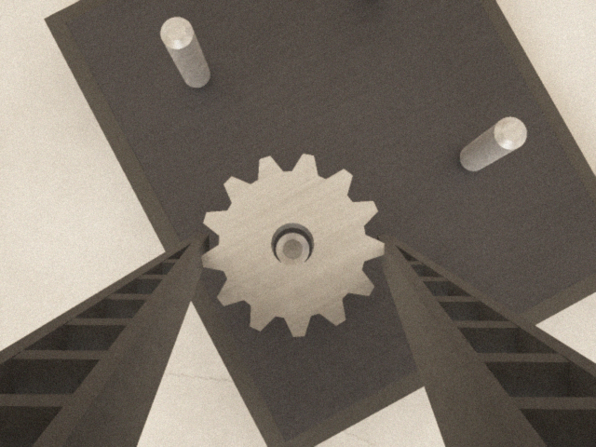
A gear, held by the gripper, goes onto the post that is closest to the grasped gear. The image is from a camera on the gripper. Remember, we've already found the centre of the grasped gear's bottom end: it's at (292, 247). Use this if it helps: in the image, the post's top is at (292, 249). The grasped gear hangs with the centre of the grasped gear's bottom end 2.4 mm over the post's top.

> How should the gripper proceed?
It's lined up and straight, so slide it straight on.
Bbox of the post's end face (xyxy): [282, 239, 302, 259]
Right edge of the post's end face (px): (302, 249)
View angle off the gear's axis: 2°
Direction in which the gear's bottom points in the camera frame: [-0.01, 0.07, 1.00]
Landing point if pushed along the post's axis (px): (292, 247)
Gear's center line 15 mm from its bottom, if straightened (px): (292, 244)
